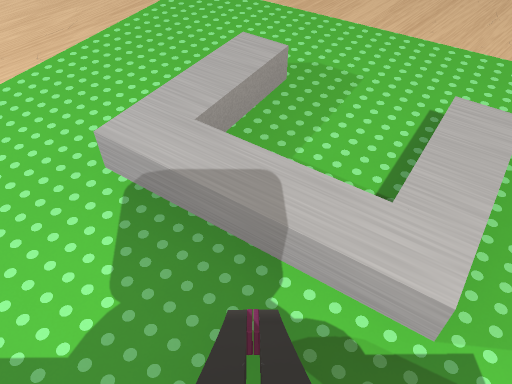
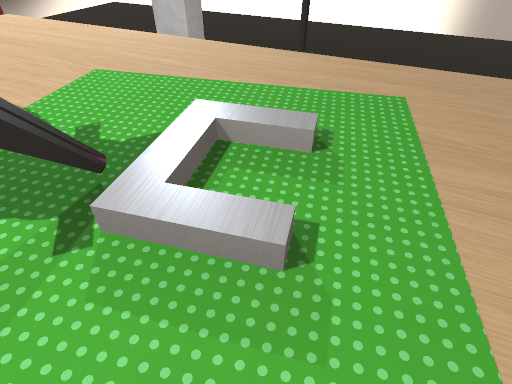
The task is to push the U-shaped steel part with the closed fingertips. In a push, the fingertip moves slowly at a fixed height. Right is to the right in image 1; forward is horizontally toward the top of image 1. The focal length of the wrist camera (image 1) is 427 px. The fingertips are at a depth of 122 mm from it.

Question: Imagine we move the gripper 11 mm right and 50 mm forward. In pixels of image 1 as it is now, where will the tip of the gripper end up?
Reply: [284, 194]

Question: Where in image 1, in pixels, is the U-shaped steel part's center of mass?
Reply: [298, 157]

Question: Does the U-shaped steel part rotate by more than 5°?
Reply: No
